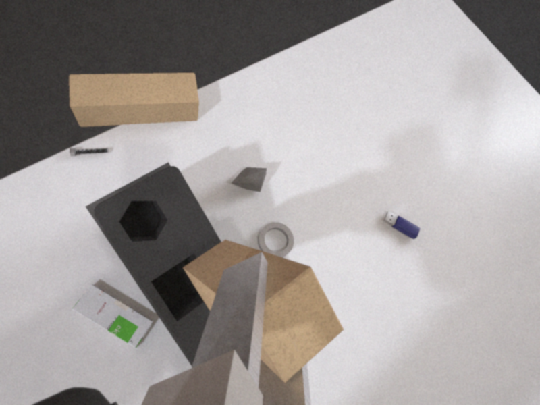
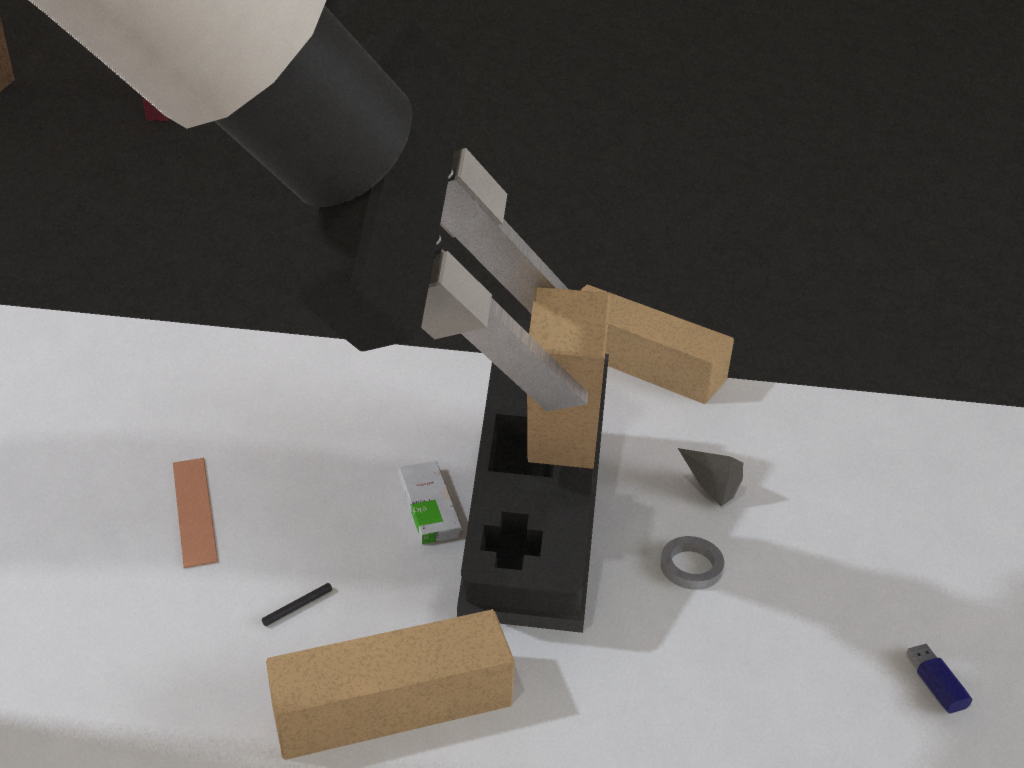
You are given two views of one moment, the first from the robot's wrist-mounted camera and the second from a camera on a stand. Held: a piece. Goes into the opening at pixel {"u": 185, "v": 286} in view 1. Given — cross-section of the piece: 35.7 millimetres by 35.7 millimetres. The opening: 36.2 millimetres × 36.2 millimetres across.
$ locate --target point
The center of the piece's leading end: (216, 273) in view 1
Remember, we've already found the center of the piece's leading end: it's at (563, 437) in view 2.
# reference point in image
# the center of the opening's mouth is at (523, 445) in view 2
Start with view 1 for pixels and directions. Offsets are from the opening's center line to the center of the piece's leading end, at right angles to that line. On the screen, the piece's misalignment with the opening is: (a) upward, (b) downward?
(a) upward
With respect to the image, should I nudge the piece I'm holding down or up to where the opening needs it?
down
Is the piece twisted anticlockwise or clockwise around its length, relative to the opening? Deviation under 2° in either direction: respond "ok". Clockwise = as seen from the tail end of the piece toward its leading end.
ok
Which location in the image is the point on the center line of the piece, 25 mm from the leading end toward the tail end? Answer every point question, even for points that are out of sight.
(227, 280)
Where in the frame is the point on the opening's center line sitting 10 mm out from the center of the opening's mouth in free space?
(188, 290)
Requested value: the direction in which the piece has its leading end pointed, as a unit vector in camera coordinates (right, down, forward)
[-0.43, -0.01, 0.90]
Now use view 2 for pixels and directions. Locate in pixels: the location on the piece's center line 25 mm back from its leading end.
(564, 415)
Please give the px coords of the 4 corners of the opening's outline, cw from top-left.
(495, 413), (559, 419), (552, 477), (487, 471)
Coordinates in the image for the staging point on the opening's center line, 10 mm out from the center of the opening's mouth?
(523, 437)
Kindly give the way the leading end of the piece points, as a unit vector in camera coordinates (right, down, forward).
[0.02, 0.49, 0.87]
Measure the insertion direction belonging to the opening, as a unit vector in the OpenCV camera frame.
[0.02, 0.49, 0.87]
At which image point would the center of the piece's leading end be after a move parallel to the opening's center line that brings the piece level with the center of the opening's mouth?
(563, 449)
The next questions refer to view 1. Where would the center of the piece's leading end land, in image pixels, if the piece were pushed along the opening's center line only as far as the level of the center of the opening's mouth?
(210, 269)
